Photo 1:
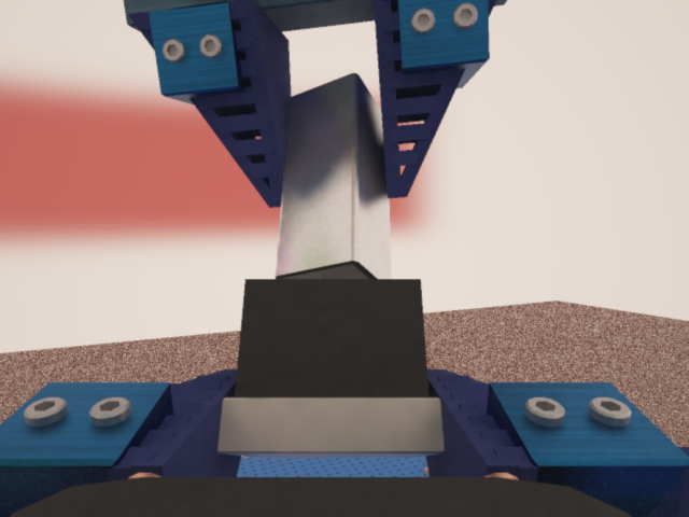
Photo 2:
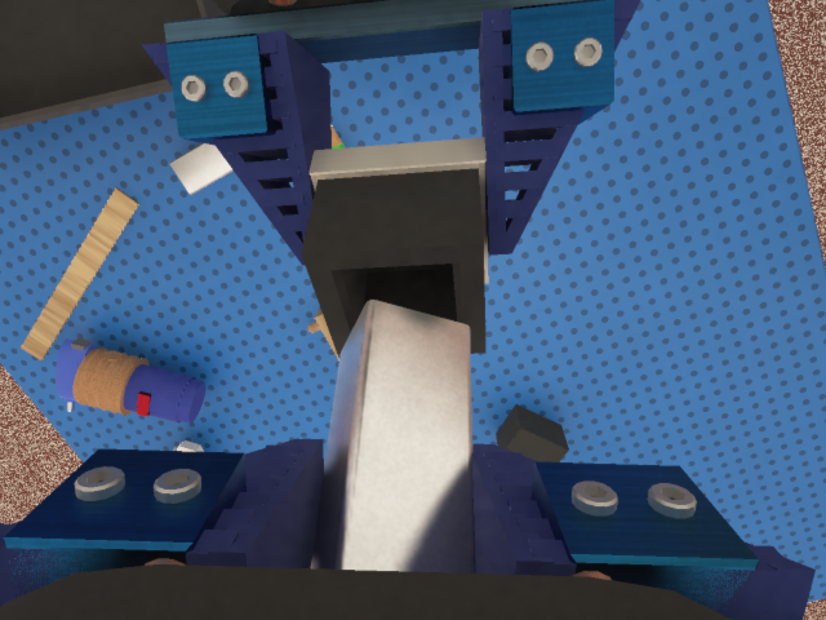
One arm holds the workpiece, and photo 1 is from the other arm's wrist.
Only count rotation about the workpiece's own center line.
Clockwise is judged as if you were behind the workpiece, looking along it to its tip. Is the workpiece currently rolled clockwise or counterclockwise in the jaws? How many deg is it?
20 degrees clockwise
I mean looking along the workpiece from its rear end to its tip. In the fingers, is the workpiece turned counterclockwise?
No
